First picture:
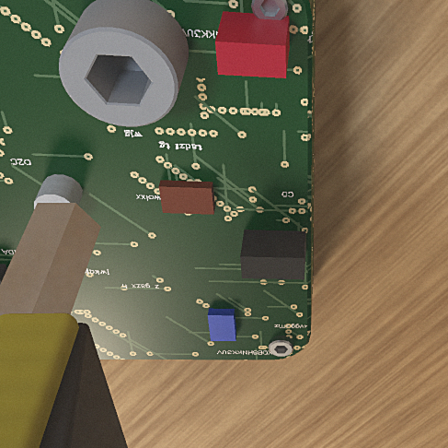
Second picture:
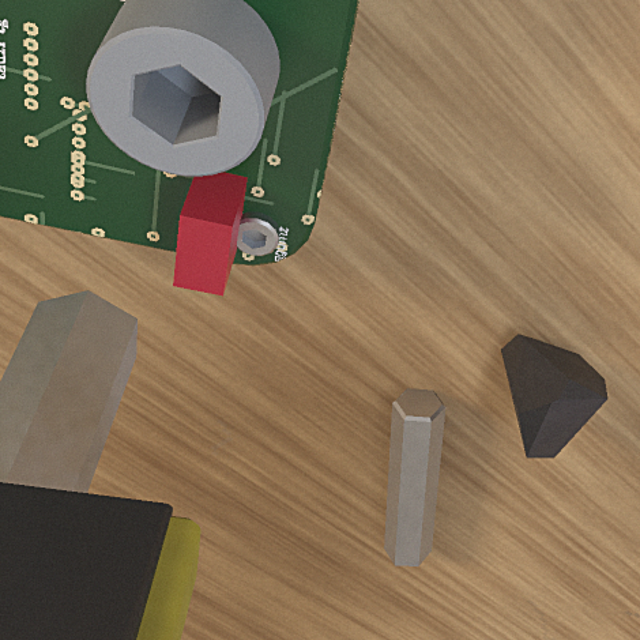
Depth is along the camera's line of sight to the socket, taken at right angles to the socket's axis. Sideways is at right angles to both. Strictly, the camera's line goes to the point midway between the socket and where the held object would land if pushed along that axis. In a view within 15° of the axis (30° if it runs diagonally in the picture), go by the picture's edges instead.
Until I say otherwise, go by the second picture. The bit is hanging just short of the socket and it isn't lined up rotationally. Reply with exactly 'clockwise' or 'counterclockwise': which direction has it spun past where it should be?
counterclockwise

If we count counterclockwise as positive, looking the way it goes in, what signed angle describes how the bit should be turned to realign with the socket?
-2°

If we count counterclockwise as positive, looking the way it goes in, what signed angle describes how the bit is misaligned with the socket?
2°
